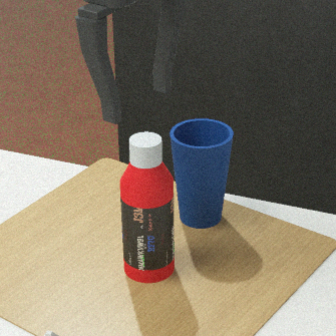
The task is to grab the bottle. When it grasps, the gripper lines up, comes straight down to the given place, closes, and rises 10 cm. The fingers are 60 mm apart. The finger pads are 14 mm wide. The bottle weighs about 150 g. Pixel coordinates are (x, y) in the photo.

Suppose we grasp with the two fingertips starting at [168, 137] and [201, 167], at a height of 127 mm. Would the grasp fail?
Yes
